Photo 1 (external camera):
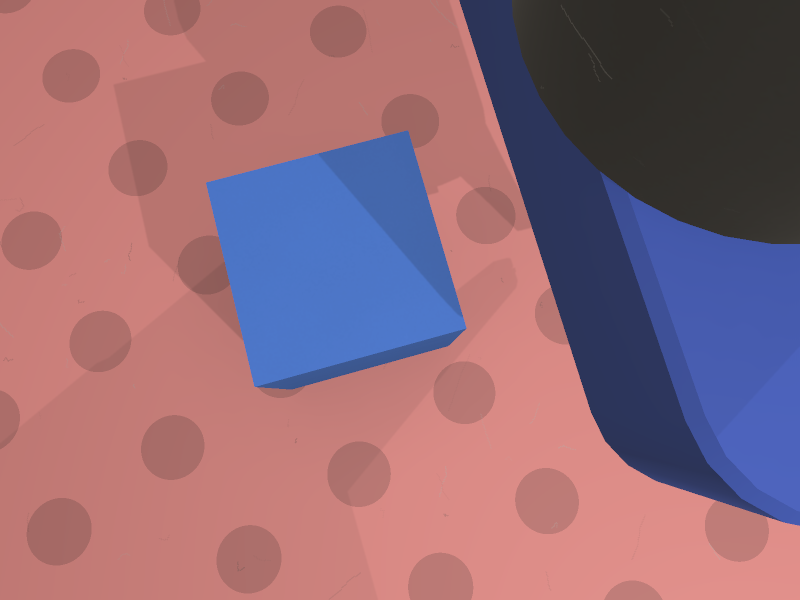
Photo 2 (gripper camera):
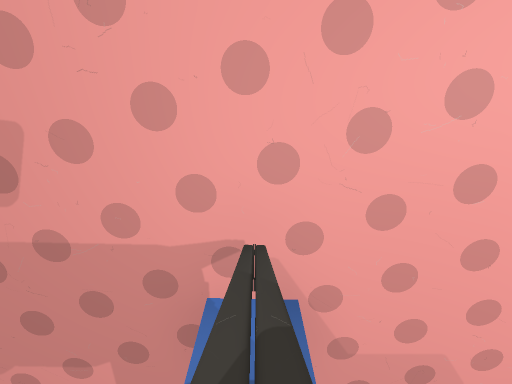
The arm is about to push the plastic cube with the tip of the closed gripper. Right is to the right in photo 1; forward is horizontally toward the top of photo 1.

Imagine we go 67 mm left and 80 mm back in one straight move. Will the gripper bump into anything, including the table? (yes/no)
yes
